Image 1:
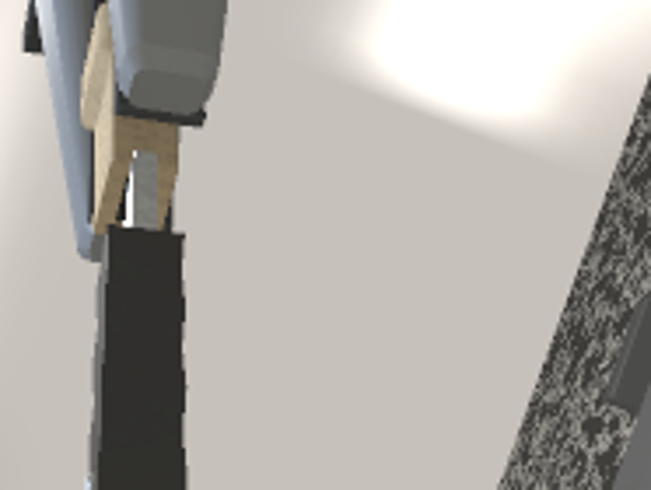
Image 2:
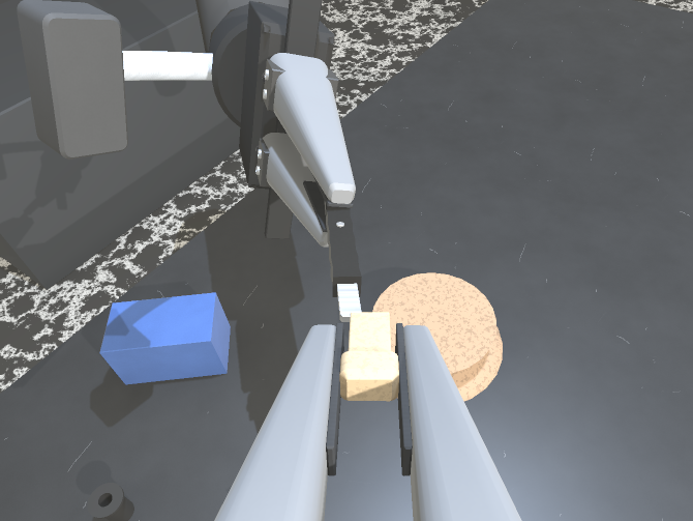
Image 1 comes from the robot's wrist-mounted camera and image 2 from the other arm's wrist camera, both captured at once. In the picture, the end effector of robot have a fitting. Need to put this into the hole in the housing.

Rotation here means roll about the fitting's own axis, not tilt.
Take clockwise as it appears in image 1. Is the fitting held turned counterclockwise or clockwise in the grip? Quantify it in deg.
Clockwise, 9°
